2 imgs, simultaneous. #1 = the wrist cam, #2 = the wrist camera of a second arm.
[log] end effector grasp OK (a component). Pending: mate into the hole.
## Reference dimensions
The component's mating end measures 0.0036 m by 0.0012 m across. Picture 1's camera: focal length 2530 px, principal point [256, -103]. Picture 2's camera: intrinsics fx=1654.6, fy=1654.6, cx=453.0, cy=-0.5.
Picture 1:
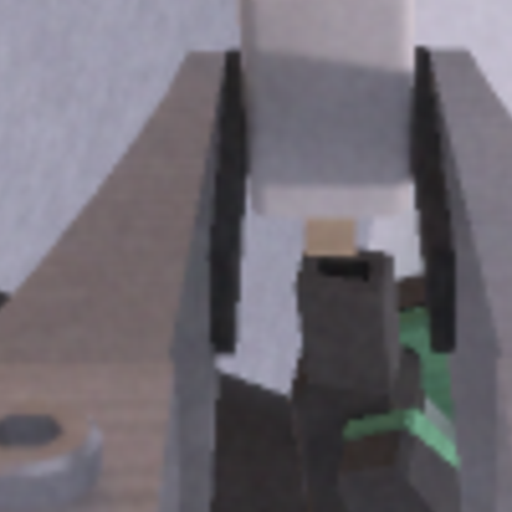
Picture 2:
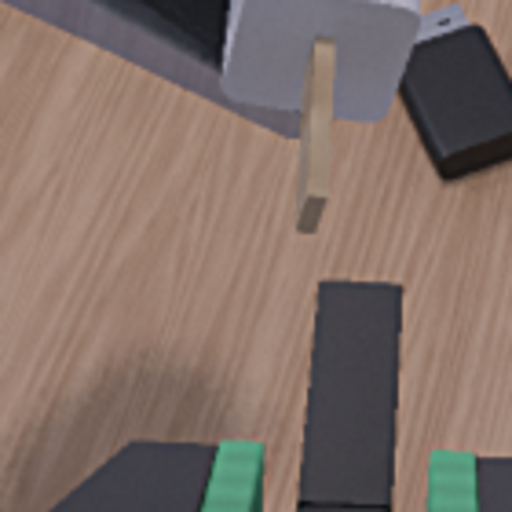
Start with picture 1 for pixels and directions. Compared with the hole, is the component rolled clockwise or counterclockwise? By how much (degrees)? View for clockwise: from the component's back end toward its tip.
Counterclockwise, 12 degrees
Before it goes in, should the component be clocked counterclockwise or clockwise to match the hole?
clockwise
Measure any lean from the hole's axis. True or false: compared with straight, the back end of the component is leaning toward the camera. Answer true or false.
true
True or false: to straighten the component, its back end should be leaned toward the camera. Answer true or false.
false
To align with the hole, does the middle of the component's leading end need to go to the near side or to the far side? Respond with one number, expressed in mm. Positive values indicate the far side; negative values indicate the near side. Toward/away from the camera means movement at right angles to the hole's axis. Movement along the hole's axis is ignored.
+3.0
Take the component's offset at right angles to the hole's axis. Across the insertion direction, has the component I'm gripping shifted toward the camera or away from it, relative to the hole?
It has shifted toward the camera.
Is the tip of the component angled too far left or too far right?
Too far left
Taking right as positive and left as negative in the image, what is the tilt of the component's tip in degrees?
-3°
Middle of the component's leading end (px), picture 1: [330, 249]
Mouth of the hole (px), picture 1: [343, 268]
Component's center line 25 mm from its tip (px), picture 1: [327, 36]
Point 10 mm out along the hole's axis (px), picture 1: [334, 187]
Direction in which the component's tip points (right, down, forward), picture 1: [0.03, 0.65, 0.76]
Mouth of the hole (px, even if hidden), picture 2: [360, 317]
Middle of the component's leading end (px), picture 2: [311, 215]
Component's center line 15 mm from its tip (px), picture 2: [321, 22]
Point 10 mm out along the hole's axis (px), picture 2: [370, 177]
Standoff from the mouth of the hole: 6.8 mm
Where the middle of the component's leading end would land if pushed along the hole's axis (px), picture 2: [300, 313]
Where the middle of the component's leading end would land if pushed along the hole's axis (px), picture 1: [337, 303]
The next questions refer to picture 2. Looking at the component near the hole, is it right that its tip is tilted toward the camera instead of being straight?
No
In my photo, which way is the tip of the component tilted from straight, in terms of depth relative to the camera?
Away from the camera
